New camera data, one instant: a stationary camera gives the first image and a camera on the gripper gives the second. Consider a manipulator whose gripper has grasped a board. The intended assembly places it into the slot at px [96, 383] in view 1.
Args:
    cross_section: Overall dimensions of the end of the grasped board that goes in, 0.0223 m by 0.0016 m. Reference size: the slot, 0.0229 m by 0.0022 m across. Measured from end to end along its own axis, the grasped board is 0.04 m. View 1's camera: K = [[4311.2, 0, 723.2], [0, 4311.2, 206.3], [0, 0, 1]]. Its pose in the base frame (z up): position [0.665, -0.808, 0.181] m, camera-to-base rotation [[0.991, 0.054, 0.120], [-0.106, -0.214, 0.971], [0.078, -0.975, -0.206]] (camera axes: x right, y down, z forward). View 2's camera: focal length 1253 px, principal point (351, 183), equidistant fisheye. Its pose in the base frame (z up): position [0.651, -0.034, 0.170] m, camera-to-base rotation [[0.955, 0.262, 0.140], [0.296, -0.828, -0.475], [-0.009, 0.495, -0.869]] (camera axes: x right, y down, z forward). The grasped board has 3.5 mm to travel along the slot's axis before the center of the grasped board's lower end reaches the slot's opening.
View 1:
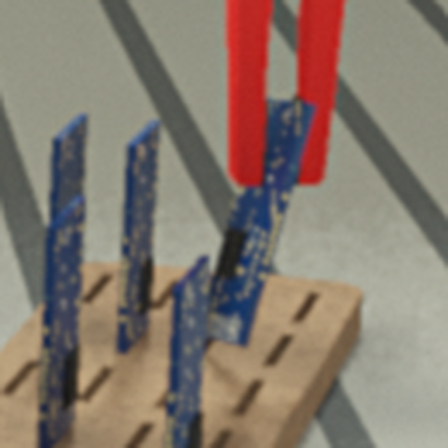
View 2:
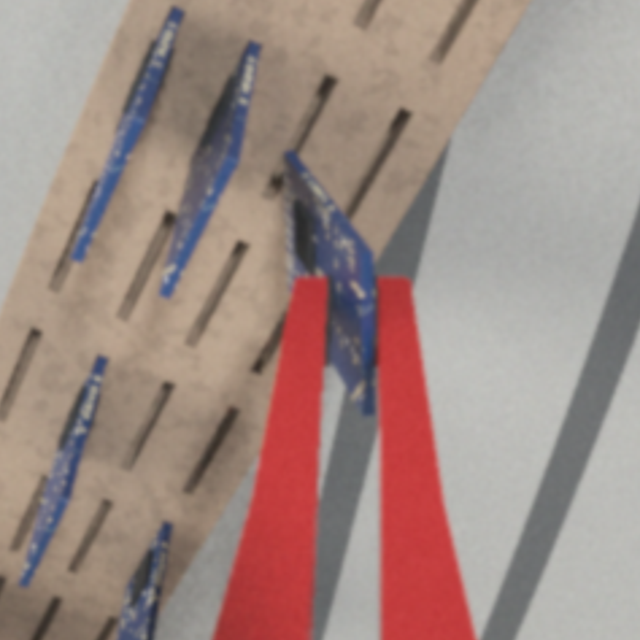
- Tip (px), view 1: (220, 341)
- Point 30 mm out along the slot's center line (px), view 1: (105, 197)
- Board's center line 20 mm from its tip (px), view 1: (254, 221)
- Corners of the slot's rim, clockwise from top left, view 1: (103, 365), (117, 367), (89, 402), (74, 401)
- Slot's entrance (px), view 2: (146, 267)
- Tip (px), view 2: (290, 221)
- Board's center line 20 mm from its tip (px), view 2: (325, 273)
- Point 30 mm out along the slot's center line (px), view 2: (115, 386)
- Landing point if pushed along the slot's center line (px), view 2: (291, 208)
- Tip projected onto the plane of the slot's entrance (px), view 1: (219, 362)
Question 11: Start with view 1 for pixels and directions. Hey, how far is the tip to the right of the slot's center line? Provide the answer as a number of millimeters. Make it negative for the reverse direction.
19
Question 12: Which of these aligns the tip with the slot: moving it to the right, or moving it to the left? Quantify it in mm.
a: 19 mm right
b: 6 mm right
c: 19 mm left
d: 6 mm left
c
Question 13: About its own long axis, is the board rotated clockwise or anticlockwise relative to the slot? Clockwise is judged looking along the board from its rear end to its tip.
Anticlockwise
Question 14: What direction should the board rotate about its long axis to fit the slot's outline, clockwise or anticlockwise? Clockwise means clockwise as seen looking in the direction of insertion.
Clockwise
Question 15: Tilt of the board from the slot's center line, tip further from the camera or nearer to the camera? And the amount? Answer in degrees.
14 degrees nearer
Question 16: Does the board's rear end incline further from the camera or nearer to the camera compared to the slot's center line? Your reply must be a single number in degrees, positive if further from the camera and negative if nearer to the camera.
14
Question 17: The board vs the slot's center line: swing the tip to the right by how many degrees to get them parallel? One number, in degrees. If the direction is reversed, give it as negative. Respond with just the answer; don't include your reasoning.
13
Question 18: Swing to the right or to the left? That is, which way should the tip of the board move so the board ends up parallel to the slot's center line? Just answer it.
Right
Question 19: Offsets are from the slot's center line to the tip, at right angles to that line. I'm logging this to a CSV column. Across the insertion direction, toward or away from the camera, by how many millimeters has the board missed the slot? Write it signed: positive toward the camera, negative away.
-17
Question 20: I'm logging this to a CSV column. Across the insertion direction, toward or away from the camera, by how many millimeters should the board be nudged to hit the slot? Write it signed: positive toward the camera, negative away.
17
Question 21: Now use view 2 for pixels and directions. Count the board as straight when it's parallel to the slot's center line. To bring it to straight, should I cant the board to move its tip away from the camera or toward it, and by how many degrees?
Tip toward the camera, 13°
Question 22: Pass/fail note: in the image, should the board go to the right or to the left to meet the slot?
To the left
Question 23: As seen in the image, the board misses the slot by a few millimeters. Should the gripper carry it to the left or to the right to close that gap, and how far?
To the left, 21 mm
